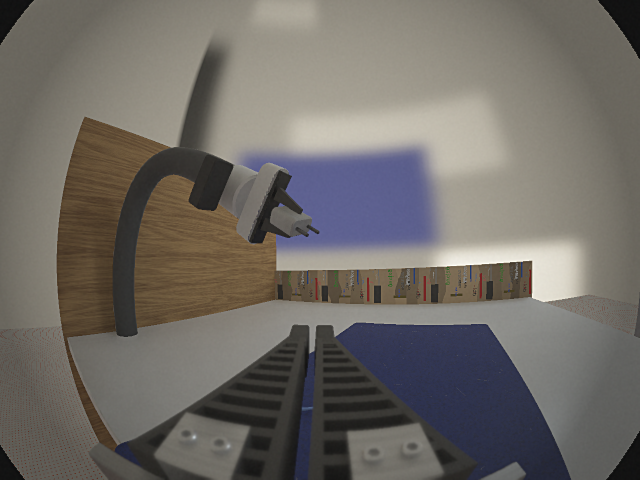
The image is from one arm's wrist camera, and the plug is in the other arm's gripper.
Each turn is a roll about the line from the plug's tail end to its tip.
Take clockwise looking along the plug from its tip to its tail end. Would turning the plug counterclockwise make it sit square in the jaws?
No
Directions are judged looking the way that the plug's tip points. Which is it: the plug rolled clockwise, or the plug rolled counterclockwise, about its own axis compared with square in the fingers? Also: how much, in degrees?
16° clockwise
